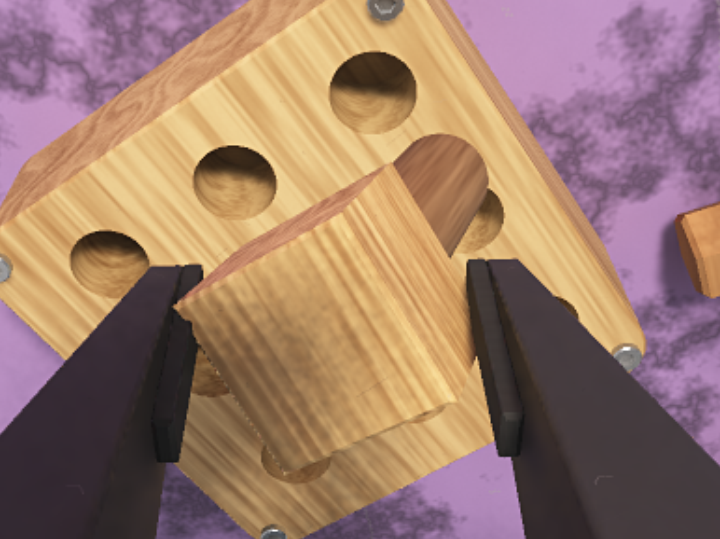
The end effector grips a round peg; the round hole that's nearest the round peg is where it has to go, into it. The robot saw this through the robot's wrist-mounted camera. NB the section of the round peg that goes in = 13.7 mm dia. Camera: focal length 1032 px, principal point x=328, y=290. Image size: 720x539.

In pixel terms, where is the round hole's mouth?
x=373, y=93
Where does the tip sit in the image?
x=441, y=179
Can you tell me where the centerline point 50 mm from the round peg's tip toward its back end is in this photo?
x=342, y=311
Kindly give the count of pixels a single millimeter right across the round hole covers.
5.8
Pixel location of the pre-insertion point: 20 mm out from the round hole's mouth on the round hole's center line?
x=378, y=143
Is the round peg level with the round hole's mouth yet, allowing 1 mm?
No
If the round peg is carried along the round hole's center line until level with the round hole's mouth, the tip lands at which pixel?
x=423, y=91
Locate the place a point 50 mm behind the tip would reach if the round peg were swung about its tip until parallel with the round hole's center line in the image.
x=487, y=395
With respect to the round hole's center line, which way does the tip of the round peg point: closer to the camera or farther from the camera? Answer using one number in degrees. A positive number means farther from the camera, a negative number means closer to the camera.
14
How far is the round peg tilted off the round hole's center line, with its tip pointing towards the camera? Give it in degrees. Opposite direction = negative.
-14
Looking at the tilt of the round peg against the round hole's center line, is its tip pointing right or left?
Right
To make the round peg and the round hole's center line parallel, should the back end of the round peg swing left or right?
Right
